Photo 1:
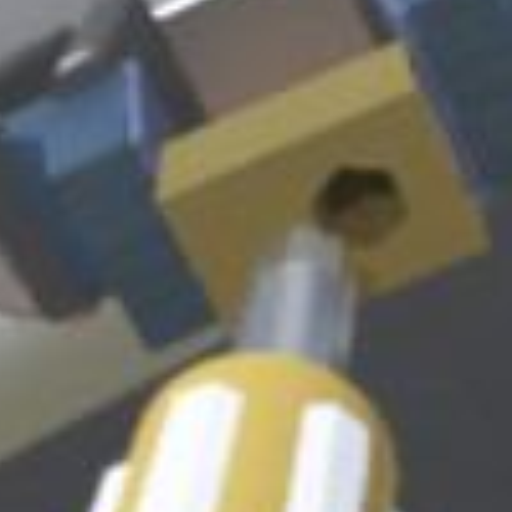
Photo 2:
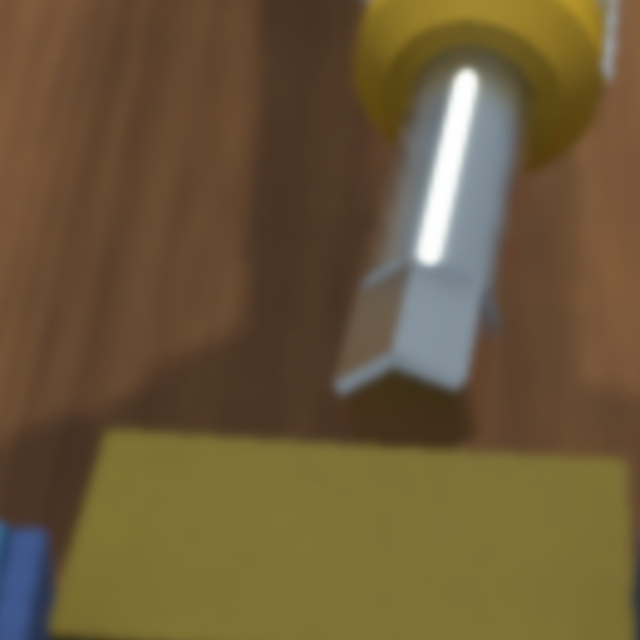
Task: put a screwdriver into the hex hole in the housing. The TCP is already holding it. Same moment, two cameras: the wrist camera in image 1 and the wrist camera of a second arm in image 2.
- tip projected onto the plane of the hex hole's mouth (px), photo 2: (391, 553)
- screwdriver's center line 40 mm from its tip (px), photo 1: (265, 469)
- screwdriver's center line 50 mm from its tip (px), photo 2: (489, 20)
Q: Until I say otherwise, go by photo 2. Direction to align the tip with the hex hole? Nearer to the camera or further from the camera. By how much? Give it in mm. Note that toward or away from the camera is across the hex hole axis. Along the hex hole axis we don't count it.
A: further, 2.2 mm
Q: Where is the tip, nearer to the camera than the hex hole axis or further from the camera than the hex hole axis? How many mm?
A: nearer, 2.2 mm
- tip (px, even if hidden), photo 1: (307, 269)
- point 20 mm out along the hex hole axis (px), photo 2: (328, 362)
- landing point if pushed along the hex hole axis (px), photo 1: (303, 217)
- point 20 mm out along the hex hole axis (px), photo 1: (370, 292)
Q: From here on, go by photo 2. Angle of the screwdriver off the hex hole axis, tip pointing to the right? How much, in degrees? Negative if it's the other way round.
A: -4.4
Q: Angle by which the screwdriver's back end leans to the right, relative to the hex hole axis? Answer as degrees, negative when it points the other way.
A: 4.4
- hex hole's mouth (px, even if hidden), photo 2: (295, 567)
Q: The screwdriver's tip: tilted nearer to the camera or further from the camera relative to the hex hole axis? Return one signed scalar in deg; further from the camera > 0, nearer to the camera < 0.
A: 4.6
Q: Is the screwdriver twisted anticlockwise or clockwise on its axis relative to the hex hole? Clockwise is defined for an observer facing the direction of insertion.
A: clockwise
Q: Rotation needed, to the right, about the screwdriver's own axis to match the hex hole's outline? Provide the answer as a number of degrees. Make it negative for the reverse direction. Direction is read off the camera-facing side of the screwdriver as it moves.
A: 11.2
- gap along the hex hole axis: 12.7 mm
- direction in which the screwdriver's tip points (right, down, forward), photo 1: [0.13, -0.53, 0.84]
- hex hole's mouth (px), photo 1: (359, 209)
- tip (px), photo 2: (404, 416)
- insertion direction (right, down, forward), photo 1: [0.02, -0.56, 0.83]
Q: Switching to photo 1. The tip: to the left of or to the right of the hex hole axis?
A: left
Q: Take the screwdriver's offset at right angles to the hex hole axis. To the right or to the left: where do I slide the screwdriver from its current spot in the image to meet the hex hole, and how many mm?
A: To the right, 5.8 mm
